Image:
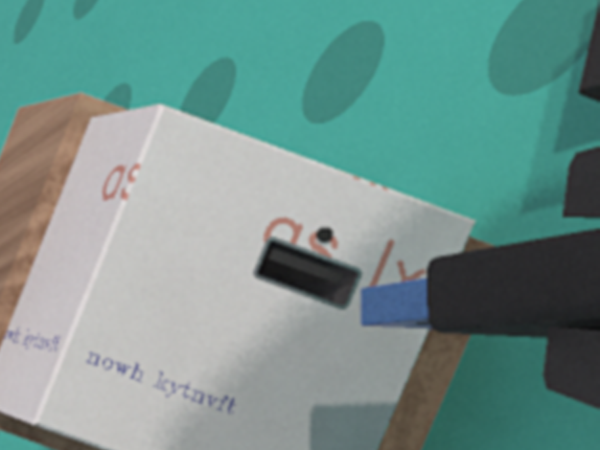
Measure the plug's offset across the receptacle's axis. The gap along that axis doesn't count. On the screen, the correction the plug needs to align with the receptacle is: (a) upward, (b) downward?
(a) upward
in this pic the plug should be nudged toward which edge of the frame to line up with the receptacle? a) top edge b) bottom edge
a
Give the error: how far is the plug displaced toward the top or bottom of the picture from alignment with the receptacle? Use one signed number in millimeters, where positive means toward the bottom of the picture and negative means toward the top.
+3.4 mm
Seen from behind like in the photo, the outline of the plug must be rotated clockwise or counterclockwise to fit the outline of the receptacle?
clockwise
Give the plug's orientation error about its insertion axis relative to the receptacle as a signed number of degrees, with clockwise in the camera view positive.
-17°
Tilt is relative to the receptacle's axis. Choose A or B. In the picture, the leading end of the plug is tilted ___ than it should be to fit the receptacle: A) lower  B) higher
A
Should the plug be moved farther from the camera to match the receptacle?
No
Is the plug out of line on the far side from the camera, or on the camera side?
On the far side from the camera, 4.7 mm.
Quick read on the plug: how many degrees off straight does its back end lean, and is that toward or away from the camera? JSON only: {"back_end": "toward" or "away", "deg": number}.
{"back_end": "away", "deg": 3}
